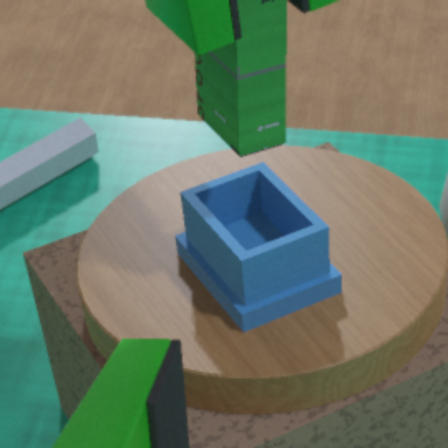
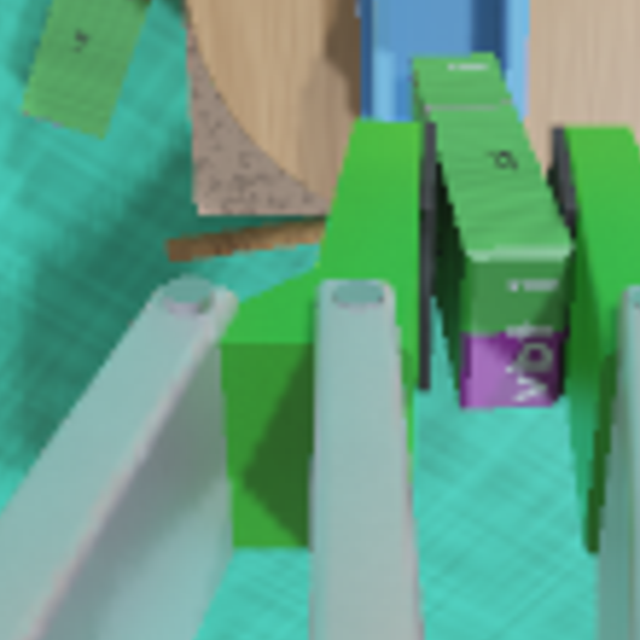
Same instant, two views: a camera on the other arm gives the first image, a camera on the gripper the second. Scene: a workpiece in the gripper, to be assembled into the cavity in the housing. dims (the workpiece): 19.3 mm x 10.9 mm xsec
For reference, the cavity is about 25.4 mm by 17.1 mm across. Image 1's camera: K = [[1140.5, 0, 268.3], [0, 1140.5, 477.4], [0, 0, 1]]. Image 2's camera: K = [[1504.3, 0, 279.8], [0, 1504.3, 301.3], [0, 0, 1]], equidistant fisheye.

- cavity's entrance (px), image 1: (252, 208)
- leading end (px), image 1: (241, 132)
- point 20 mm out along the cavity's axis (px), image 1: (246, 130)
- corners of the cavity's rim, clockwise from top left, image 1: (194, 193), (259, 170), (313, 224), (246, 251)
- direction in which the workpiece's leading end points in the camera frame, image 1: [0.00, 0.68, 0.73]
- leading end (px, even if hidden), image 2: (450, 119)
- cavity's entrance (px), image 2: (449, 67)
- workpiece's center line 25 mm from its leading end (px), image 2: (476, 202)
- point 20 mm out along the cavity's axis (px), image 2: (459, 121)
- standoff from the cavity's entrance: 19.8 mm
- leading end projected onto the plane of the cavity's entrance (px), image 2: (441, 65)
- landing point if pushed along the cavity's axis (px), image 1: (247, 210)
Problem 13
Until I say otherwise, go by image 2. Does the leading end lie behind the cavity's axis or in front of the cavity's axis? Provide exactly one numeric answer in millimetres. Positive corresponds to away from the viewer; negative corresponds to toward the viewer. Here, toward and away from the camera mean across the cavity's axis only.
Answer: -0.5
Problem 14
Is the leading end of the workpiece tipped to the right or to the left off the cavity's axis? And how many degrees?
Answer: 3 deg left
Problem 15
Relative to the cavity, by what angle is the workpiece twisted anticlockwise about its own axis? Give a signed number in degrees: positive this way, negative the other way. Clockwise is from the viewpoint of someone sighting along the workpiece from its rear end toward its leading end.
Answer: 0
